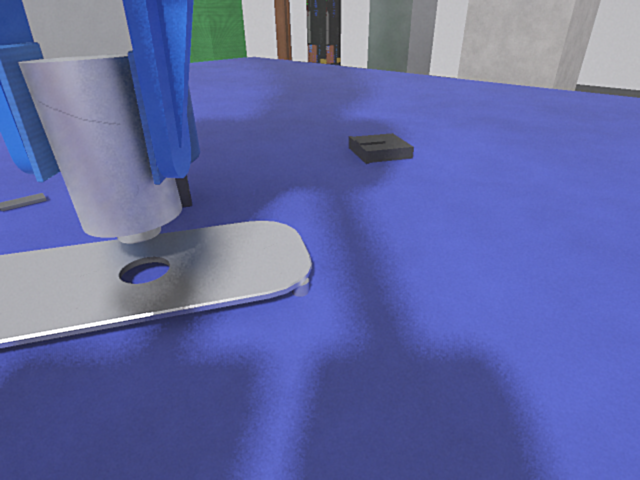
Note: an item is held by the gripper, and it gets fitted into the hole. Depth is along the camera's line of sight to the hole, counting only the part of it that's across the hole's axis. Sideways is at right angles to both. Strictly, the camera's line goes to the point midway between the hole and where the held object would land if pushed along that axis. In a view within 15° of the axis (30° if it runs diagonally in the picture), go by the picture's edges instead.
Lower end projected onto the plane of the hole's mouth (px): [146, 256]
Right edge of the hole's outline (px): [169, 263]
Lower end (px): [140, 233]
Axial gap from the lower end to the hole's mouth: 8 mm
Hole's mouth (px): [144, 269]
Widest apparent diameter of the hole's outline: 53 px
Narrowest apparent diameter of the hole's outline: 24 px
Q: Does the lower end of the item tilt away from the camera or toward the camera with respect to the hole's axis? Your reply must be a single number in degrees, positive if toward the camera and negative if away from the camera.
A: +3.0
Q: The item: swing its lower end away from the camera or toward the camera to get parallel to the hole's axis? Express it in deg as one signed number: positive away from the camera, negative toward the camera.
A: +3.0
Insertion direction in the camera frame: [0.00, 0.87, 0.50]
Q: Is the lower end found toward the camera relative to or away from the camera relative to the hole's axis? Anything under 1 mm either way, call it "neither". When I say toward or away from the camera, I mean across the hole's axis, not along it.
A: Away
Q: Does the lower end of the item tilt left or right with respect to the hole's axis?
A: Right
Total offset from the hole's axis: 8 mm
